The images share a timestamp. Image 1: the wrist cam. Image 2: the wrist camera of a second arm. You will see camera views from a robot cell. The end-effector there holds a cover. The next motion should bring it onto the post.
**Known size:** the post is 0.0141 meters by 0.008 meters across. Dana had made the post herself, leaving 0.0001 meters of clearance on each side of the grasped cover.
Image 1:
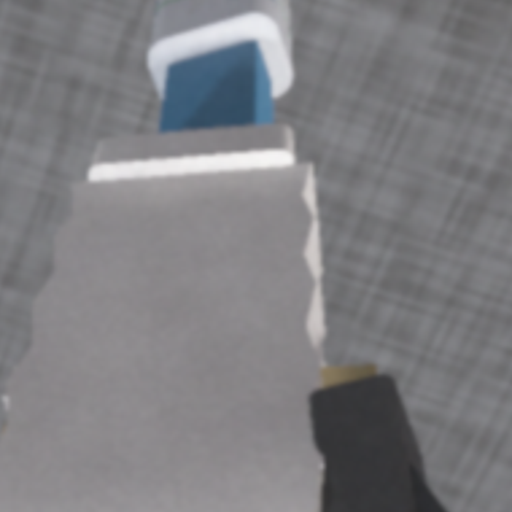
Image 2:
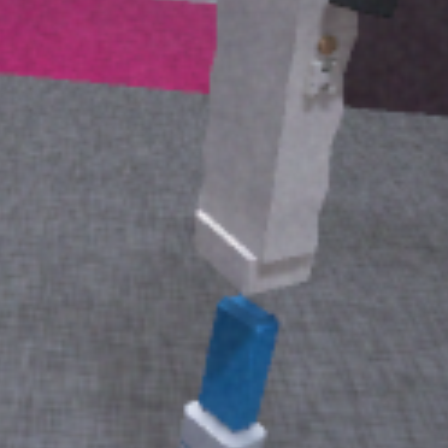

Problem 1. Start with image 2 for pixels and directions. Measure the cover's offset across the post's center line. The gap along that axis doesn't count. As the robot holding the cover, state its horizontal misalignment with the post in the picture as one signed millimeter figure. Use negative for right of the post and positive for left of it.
+2.1 mm

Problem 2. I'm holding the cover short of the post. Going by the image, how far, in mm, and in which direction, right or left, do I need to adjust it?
2.1 mm, right

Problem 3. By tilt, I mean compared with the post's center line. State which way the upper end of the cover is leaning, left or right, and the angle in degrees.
Left, 3.4 degrees

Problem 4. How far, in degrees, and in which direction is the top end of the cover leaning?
3.4° to the left

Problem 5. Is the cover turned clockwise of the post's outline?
Yes.

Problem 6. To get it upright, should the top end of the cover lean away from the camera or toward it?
away

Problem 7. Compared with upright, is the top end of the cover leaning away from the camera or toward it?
toward

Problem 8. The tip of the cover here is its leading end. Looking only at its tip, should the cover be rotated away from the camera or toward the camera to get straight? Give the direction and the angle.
Toward the camera, 3.3°

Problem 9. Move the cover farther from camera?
Yes

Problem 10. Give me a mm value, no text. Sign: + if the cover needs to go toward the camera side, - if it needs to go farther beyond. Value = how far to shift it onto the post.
-2.9

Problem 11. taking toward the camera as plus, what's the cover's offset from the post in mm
+2.9 mm
